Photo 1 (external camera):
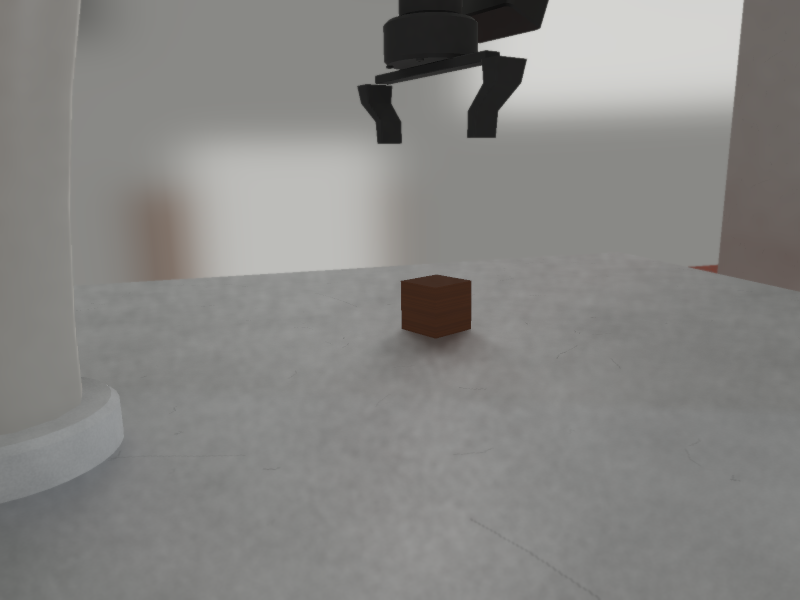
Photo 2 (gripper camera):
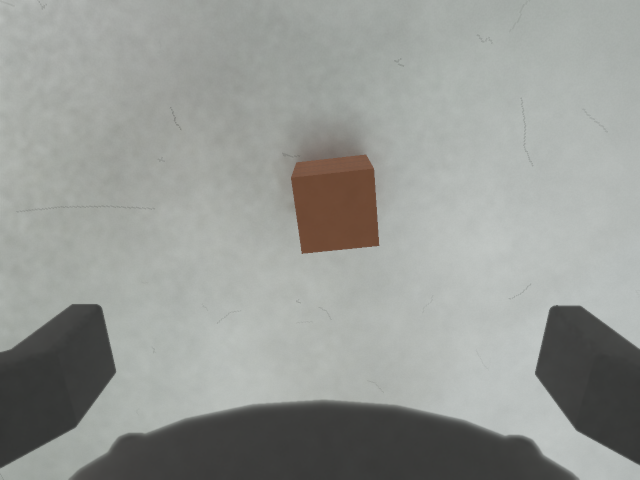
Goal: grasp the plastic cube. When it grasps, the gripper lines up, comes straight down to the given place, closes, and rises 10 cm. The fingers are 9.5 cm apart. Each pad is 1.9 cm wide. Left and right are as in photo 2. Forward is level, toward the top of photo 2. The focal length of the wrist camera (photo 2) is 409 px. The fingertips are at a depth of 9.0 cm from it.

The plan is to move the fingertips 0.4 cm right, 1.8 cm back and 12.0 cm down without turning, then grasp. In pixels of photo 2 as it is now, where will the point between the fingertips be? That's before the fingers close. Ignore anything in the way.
(331, 232)

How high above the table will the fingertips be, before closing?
1.1 cm

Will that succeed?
Yes

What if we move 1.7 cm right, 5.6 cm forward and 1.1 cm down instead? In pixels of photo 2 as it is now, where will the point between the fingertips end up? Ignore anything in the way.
(413, 65)

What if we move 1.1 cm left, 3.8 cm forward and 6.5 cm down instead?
(292, 130)
